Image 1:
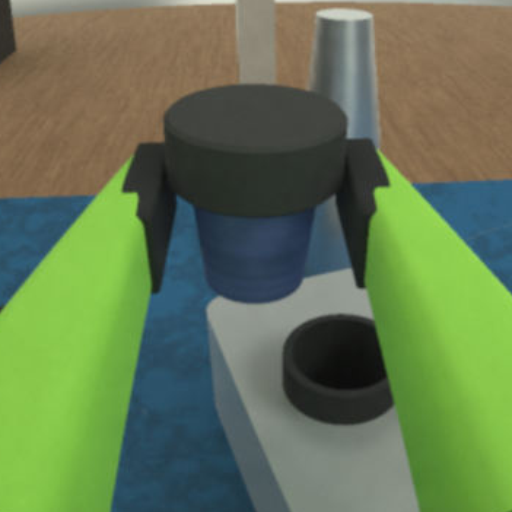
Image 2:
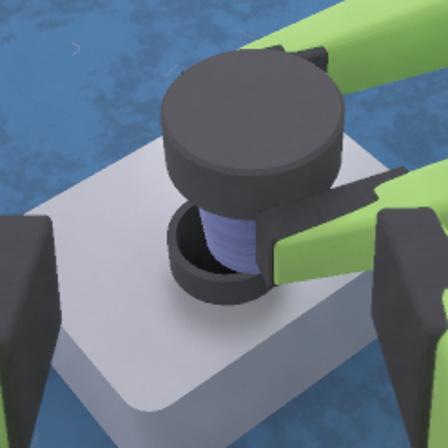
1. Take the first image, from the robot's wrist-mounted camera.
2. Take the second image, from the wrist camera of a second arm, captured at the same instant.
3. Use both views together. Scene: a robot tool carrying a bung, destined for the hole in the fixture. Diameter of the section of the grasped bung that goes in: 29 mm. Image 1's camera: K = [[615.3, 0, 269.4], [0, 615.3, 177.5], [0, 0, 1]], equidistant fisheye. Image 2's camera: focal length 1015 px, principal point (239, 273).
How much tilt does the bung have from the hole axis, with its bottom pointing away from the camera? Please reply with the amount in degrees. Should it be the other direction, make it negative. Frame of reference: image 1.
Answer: 0

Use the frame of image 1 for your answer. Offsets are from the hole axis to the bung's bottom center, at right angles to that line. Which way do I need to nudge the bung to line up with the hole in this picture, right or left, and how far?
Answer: Right, 24 mm

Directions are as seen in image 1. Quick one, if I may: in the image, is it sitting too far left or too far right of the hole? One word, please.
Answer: left
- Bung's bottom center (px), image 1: (254, 273)
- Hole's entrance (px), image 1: (344, 352)
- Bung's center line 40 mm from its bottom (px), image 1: (255, 125)
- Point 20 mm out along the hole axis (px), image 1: (349, 296)
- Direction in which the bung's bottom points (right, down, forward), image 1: [-0.02, 0.89, 0.45]
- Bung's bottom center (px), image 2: (255, 235)
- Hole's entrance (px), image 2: (226, 233)
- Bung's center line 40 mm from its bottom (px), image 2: (252, 117)
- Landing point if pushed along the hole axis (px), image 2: (256, 298)
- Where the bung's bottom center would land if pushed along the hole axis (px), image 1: (256, 353)

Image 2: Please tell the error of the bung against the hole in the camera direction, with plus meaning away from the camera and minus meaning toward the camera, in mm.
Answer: -23 mm

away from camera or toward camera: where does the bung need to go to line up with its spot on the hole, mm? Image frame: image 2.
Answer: away from camera, 23 mm

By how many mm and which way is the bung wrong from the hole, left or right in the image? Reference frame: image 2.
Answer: 8 mm right

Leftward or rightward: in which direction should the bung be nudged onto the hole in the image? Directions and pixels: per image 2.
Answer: Leftward
